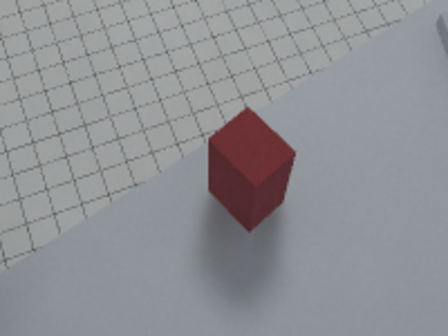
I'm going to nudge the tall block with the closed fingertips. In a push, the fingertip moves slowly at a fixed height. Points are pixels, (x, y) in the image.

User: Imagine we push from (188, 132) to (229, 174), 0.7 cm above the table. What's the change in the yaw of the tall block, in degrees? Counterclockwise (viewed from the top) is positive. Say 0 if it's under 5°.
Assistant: 0
